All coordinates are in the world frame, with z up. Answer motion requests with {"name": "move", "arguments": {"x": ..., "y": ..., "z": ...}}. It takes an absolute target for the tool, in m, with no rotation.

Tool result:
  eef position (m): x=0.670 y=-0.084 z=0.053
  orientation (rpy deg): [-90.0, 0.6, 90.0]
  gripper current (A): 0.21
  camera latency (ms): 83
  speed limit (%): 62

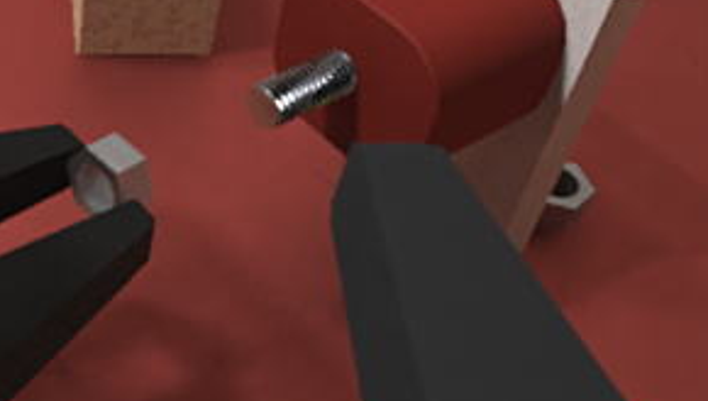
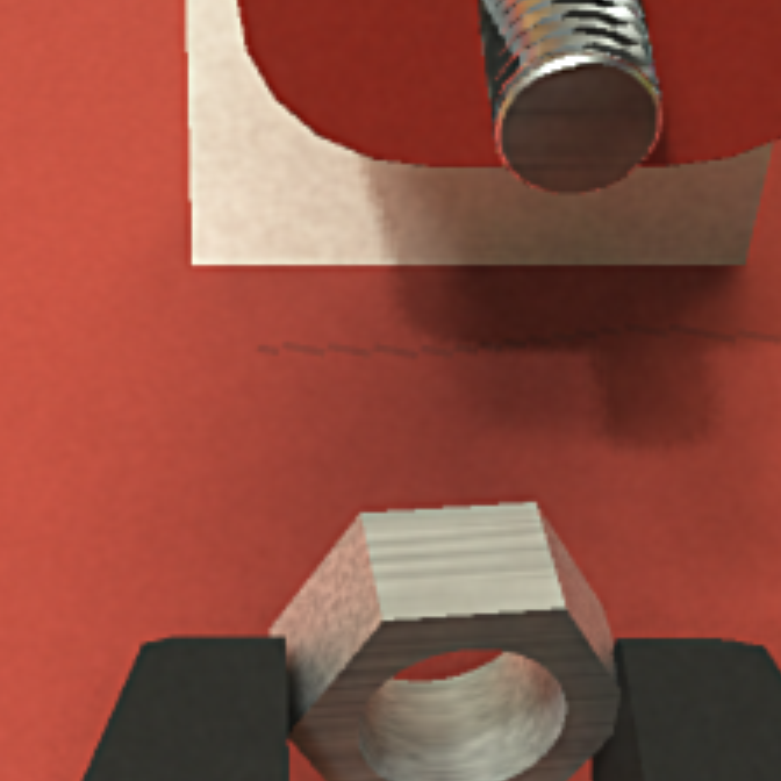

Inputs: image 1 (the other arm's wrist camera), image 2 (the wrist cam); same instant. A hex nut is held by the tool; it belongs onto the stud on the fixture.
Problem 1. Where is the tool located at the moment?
x=0.670 y=-0.084 z=0.053
